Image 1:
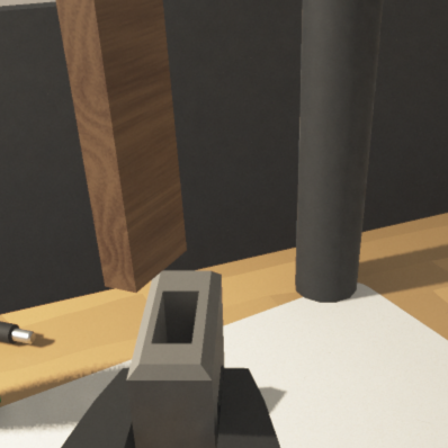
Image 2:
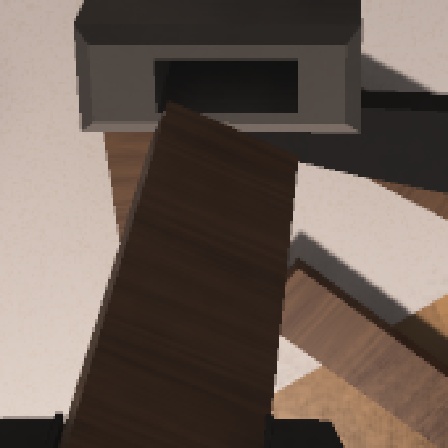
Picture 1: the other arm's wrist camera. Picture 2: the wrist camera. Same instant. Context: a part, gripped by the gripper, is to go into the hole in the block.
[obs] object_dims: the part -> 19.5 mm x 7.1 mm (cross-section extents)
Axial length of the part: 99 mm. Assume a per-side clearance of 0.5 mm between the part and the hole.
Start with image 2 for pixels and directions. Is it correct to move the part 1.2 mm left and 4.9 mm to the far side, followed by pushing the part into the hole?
Not yet. That move goes the wrong way. Roll the part 24.3° counterclockwise, as seen from its tail end. Move the part 1.2 mm left and 4.9 mm to the near side. Then slide it straight in.
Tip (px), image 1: (147, 267)
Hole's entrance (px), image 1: (176, 315)
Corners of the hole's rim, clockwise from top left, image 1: (162, 291), (199, 291), (191, 343), (151, 343)
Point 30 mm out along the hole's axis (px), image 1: (165, 181)
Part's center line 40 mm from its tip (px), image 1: (120, 58)
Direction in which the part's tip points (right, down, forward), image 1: [0.03, 0.83, 0.55]
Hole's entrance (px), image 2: (226, 86)
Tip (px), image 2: (224, 150)
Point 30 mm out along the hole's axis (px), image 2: (212, 167)
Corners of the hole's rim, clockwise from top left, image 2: (153, 59), (297, 59), (298, 113), (156, 113)
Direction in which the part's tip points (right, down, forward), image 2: [0.03, -0.51, 0.86]
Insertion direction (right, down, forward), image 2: [0.01, -0.48, 0.88]
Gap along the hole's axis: 11.8 mm
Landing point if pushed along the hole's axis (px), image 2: (229, 119)
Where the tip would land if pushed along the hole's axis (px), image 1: (152, 316)
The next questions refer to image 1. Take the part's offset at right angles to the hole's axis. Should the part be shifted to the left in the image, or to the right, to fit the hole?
It should be shifted to the right.
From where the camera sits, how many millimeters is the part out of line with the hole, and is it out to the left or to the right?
5.0 mm, to the left
